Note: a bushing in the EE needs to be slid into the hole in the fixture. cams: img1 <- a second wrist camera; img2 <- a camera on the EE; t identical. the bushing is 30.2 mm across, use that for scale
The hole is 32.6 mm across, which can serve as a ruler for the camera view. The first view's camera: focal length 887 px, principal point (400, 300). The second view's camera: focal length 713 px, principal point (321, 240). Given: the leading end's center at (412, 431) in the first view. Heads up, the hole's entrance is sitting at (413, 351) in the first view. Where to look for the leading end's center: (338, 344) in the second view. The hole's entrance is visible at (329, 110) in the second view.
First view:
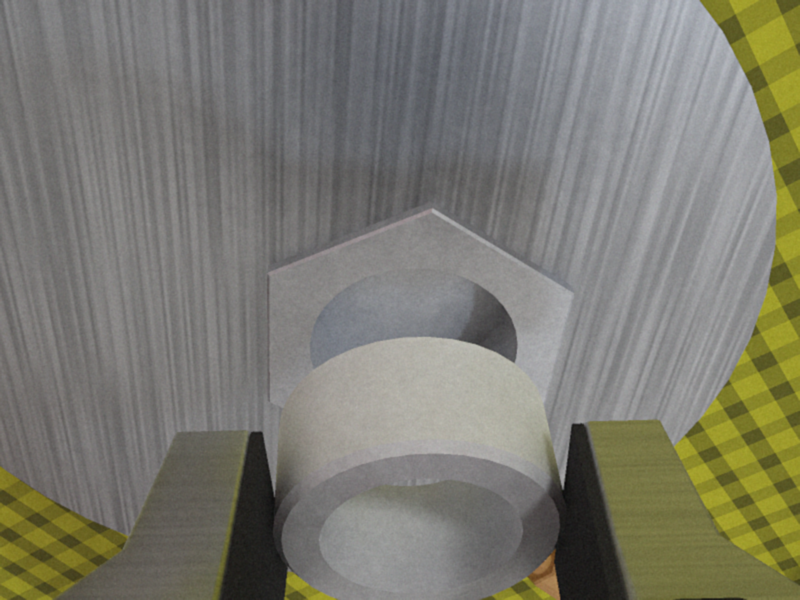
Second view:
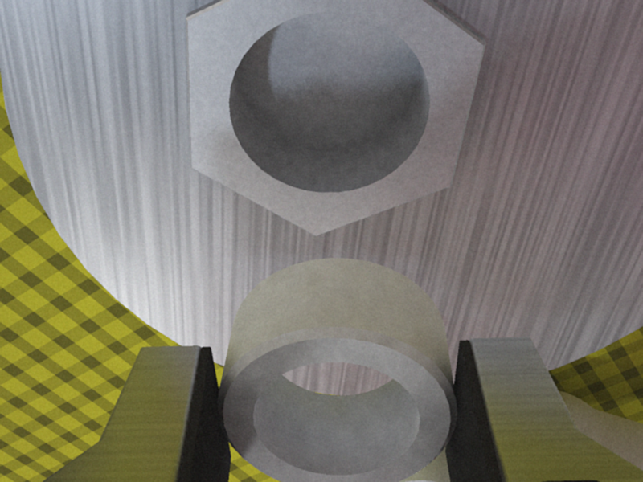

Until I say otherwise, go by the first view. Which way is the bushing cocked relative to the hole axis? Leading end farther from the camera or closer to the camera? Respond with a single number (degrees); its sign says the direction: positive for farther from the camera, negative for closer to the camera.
-4
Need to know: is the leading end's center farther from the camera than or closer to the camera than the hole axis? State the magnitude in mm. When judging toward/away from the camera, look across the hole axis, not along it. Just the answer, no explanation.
closer, 19 mm
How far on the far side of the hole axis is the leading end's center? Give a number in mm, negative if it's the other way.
-19
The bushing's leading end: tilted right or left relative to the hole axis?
left
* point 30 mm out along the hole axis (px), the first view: (417, 504)
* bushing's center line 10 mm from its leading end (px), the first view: (418, 505)
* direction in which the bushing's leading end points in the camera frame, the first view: [-0.05, -0.67, 0.74]
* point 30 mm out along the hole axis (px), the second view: (332, 220)
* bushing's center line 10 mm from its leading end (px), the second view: (336, 397)
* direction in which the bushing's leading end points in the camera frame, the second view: [0.04, -0.57, 0.82]
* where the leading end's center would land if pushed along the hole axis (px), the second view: (333, 203)
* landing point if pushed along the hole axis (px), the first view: (408, 255)
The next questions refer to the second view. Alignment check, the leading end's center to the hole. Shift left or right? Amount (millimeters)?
0 mm
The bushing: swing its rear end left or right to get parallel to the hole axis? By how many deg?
right, 3°
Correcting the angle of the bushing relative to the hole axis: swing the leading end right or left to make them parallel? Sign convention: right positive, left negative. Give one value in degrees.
-3
